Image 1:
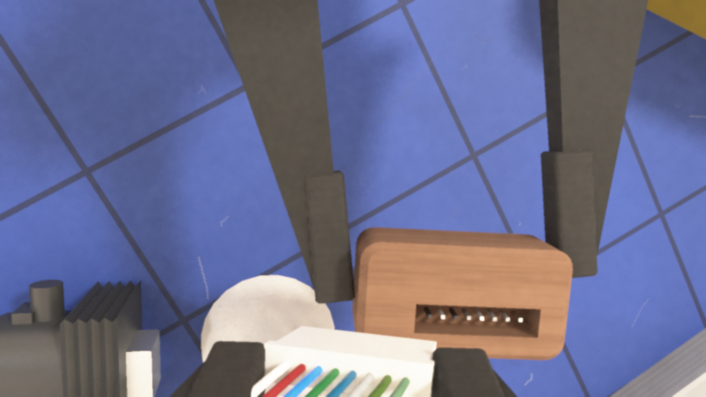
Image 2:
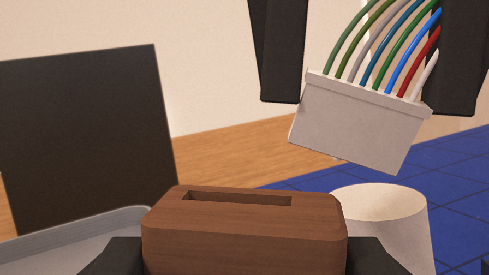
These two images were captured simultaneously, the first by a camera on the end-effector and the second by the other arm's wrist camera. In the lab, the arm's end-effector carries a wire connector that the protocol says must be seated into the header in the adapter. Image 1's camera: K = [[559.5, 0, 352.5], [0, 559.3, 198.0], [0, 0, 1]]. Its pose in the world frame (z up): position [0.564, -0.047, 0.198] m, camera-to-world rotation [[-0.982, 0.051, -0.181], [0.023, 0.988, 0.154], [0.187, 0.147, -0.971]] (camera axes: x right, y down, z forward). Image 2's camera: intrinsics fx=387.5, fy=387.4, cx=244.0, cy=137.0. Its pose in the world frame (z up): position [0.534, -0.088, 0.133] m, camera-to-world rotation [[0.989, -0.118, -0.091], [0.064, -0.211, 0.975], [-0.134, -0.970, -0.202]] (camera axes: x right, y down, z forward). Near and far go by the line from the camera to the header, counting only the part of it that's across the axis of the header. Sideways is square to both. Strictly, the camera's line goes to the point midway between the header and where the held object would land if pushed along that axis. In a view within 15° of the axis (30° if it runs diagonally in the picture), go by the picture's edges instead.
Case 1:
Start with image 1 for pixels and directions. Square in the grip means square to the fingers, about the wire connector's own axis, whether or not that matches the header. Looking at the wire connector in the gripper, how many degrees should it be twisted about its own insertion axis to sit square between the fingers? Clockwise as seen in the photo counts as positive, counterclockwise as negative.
-2°
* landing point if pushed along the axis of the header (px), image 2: [337, 200]
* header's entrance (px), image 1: [477, 321]
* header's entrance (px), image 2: [237, 197]
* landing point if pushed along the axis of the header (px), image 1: [362, 325]
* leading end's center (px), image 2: [340, 154]
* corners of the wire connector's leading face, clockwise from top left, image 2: [288, 134], [390, 166], [395, 177], [286, 142]
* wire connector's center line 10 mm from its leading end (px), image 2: [358, 111]
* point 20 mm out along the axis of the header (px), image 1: [512, 368]
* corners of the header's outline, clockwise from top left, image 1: [416, 304], [540, 309], [537, 337], [414, 333]
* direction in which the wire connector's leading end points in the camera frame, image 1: [0.23, 0.03, 0.97]
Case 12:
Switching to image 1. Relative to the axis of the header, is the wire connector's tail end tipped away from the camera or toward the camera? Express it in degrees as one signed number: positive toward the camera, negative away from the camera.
16
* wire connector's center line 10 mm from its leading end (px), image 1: [352, 363]
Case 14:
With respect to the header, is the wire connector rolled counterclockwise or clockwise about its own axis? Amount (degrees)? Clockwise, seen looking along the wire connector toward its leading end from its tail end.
1 degree counterclockwise
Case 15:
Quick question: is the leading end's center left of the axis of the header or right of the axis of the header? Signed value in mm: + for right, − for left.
-20
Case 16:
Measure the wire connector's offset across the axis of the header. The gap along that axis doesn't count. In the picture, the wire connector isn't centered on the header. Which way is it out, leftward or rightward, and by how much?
Leftward, 20 mm
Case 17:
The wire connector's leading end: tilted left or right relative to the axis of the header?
right
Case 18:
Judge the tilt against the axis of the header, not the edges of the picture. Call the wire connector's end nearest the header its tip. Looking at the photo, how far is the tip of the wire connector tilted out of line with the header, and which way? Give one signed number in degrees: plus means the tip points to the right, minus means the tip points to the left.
10°
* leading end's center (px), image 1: [366, 348]
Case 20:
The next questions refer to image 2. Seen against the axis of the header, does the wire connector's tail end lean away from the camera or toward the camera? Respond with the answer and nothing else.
toward
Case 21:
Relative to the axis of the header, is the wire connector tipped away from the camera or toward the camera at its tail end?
toward
